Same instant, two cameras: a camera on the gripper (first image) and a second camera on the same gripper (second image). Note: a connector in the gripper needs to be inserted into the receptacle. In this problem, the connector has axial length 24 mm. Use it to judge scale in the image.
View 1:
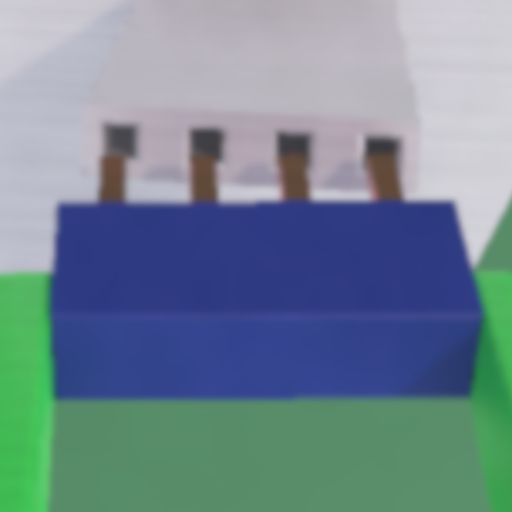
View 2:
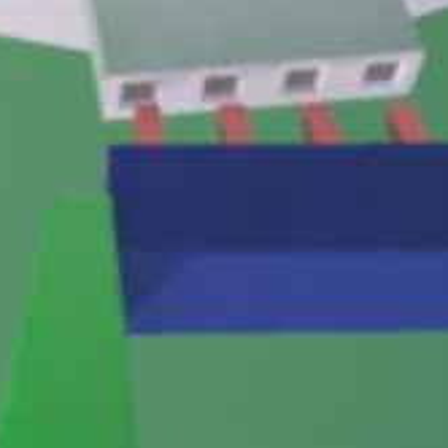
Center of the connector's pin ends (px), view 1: [246, 165]
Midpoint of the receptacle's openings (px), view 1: [248, 149]
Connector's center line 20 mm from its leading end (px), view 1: [261, 320]
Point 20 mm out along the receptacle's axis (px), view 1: [238, 226]
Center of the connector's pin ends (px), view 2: [272, 114]
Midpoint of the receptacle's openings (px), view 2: [263, 85]
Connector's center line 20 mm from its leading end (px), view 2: [312, 256]
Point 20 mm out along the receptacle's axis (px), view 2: [314, 267]
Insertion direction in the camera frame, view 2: [-0.13, -0.76, 0.63]
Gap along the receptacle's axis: 3.7 mm
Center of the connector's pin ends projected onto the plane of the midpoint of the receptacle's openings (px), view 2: [263, 83]
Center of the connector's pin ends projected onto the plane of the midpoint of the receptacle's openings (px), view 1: [248, 153]
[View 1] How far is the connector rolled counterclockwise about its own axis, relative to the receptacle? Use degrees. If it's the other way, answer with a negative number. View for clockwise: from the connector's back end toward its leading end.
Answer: 0
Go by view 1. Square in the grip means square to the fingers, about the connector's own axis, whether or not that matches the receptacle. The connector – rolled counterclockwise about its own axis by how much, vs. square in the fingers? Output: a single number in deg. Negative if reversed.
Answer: 0
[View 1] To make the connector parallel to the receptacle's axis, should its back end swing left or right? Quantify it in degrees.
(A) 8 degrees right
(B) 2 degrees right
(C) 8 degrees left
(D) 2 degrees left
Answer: C
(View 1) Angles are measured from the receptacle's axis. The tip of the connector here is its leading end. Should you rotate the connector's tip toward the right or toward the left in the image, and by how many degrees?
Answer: Toward the right, 8°
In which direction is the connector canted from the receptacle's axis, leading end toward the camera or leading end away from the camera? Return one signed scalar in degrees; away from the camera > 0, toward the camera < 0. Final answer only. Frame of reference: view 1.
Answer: -18
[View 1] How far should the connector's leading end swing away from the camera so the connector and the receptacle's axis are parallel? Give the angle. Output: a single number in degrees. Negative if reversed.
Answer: 18
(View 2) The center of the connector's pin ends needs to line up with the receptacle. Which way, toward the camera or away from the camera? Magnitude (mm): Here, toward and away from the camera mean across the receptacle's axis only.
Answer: Away, 0.3 mm
